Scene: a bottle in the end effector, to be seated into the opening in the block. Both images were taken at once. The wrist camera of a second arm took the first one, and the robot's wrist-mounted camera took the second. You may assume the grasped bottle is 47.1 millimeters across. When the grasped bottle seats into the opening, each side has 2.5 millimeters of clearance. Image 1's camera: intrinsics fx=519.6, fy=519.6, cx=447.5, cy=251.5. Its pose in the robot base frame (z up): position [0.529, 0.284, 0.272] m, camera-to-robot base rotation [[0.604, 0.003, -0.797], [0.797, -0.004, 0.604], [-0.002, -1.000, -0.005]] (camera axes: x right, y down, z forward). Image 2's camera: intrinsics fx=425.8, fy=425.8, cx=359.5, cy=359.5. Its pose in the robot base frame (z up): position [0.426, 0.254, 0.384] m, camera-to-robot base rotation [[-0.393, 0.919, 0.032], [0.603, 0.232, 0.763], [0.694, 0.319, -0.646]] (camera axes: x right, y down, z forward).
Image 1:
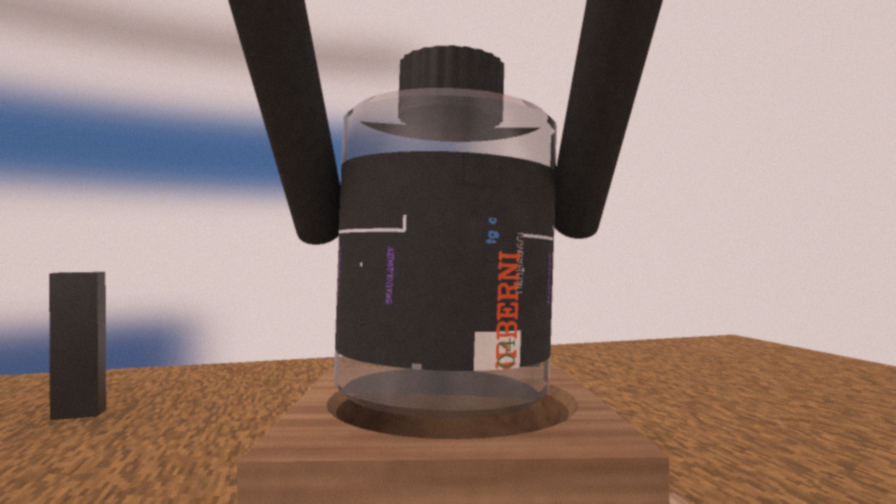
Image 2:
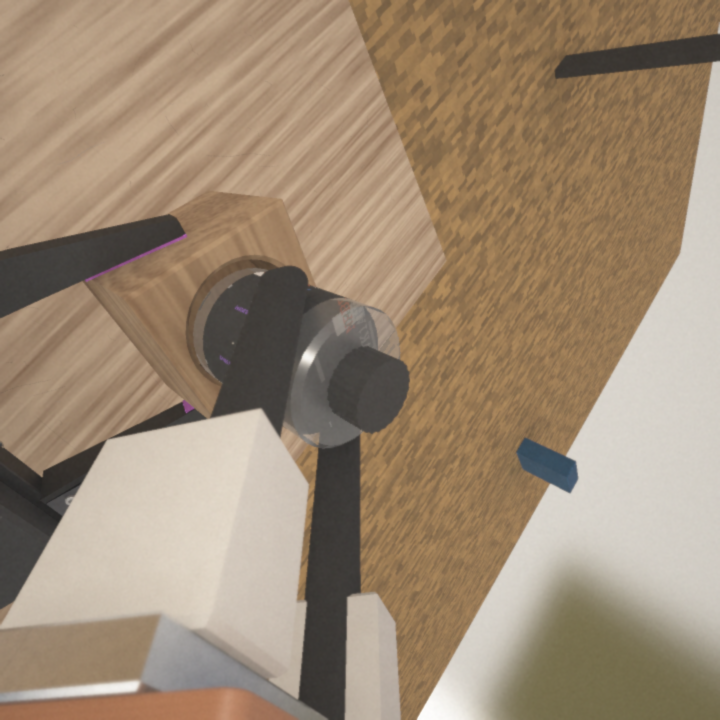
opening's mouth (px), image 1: x=452, y=397
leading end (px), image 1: x=441, y=388
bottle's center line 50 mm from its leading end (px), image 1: x=448, y=164
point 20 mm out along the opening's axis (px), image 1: x=452, y=310
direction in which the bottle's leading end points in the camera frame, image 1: [-0.03, 1.00, -0.02]
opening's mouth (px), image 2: x=253, y=324
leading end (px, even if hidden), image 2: x=247, y=326
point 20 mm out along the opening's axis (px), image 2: x=282, y=338
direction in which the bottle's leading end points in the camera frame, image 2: [-0.72, -0.33, 0.61]
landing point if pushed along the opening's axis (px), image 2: x=244, y=324
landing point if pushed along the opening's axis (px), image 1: x=441, y=401
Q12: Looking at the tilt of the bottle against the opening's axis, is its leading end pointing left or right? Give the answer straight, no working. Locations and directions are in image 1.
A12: left
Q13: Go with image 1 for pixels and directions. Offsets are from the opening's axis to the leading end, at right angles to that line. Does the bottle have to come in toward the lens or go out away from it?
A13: out
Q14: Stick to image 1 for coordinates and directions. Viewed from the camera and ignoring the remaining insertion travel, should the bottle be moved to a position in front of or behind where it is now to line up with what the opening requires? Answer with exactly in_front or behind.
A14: behind
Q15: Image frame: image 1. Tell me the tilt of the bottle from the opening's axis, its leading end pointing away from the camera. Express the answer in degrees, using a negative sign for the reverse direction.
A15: 0.3
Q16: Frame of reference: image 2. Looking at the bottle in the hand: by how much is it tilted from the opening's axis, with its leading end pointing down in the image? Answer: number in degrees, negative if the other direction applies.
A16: -1.3
